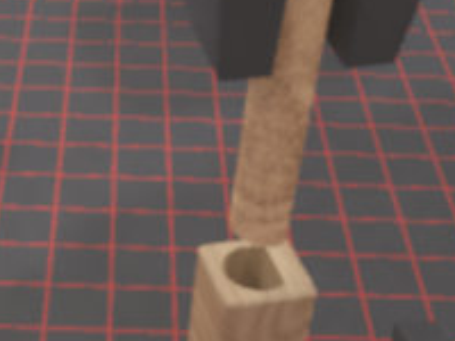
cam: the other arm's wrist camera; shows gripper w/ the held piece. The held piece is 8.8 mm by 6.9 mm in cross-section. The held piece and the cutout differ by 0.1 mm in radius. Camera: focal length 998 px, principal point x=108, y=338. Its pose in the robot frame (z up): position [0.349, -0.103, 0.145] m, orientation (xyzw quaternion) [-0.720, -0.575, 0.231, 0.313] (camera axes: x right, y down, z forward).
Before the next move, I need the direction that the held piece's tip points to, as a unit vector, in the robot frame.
[0.03, -0.01, -1.00]
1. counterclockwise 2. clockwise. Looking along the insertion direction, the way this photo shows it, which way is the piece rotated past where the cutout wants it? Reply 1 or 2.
2
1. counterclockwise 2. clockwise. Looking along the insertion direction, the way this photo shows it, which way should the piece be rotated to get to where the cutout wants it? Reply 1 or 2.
1
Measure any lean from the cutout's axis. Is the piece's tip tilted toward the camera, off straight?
Yes.
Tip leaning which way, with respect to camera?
Toward the camera.
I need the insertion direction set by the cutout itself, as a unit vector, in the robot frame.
[0.00, 0.00, -1.00]
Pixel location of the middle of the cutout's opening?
x=256, y=267
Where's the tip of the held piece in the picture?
x=264, y=226
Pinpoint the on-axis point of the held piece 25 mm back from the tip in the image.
x=296, y=38
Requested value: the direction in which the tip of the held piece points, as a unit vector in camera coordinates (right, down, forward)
[-0.03, 0.73, 0.68]
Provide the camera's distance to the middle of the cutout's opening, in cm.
13.1 cm
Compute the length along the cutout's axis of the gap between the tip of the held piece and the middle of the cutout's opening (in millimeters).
6.8 mm
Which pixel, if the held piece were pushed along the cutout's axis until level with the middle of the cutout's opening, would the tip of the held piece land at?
x=257, y=268
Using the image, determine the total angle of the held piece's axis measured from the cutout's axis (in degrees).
1.6°
